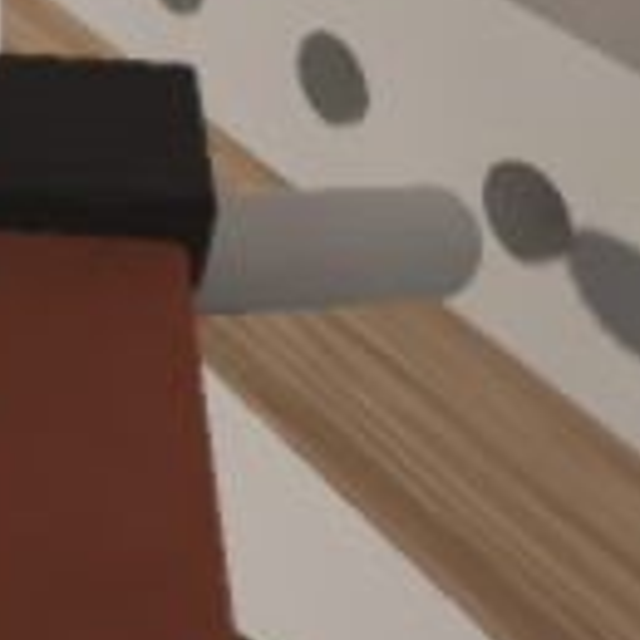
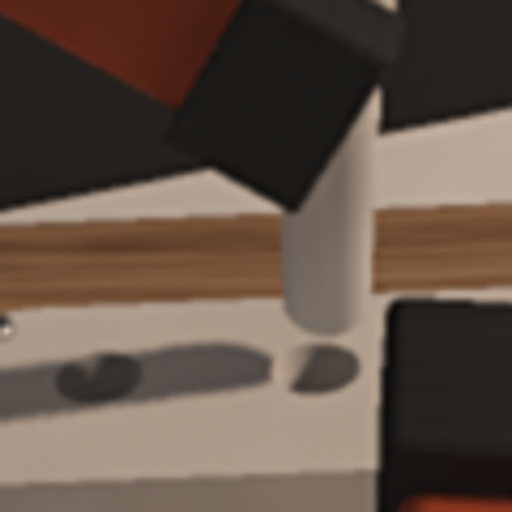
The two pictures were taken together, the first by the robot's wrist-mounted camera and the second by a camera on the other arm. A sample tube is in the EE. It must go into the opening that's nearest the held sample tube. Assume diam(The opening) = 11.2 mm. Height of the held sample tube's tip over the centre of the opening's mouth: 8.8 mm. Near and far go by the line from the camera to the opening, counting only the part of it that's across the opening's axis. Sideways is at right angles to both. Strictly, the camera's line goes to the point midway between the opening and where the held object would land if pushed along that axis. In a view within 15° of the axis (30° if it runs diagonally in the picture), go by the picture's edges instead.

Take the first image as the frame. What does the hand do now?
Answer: Tilt the sample tube's tail end 15 degrees toward the bottom of the picture and 11 degrees away from the viewer, pivoting on its leading end. Shift the sample tube 0.9 mm toward the bottom of the picture and 1.7 mm toward the viewer. Then guide it straight in.
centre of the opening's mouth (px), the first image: (526, 215)
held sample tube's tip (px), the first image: (442, 241)
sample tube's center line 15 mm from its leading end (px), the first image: (321, 247)
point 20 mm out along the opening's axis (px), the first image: (364, 286)
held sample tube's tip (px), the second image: (326, 306)
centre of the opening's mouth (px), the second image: (316, 368)
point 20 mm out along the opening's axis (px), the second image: (306, 232)
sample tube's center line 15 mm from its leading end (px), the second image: (327, 226)
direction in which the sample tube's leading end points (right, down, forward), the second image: [-0.01, 0.65, 0.76]
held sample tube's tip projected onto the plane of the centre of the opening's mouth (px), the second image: (330, 364)
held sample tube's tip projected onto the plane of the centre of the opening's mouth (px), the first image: (511, 211)

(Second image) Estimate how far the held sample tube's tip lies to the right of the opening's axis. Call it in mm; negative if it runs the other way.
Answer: 1.8

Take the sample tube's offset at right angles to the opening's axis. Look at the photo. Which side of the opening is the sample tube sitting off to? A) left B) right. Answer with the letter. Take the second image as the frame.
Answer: B
